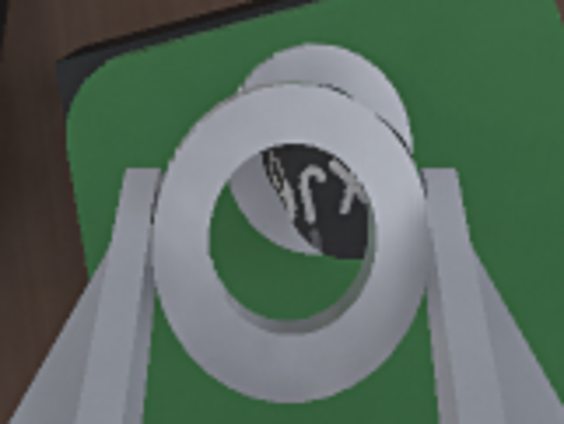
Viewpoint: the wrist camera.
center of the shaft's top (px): [352, 185]
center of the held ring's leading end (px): [288, 226]
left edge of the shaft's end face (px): [301, 186]
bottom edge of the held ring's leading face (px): [288, 384]
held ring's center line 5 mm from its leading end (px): [293, 236]
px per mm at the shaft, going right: 8.1
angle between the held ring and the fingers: 43°

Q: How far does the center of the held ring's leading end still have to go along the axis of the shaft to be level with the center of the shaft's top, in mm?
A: Hard to tell when looking along the axis: about 5 to 21 mm. A look from the side would help.
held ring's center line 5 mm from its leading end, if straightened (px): [293, 236]
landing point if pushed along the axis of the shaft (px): [275, 198]

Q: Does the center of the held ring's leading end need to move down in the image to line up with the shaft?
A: no

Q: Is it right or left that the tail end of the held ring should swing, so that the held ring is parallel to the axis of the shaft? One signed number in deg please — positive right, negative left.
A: 0
